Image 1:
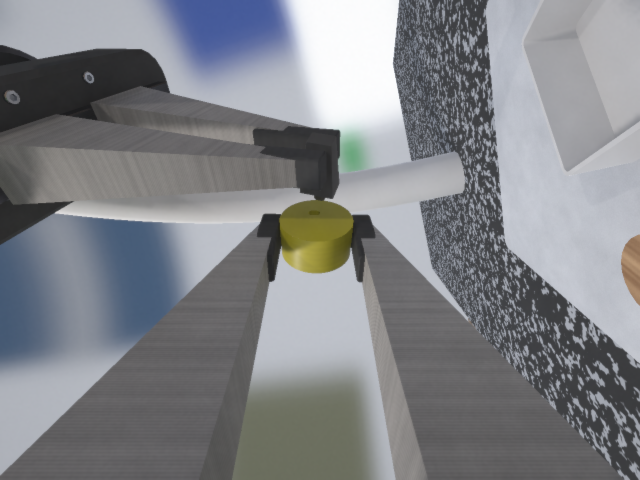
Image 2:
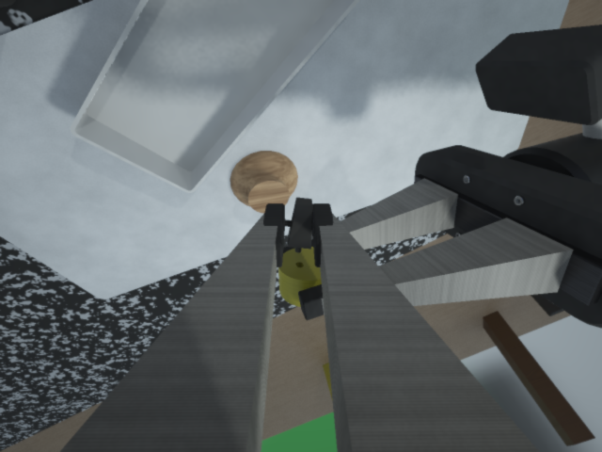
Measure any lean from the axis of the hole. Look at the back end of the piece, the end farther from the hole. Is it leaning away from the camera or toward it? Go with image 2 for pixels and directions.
Away
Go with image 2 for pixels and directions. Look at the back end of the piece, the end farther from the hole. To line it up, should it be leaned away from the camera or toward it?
Toward it
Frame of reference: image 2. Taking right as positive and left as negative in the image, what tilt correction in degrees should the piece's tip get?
7°
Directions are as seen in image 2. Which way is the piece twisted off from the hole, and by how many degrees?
Clockwise, 18°
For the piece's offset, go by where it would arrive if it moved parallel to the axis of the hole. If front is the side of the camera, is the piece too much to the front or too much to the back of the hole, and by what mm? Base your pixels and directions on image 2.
Too much to the back, 2 mm.
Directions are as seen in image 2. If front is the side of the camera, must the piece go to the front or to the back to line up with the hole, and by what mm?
To the front, 2 mm.
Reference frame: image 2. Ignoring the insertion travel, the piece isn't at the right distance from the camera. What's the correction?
Bring it closer to the camera.
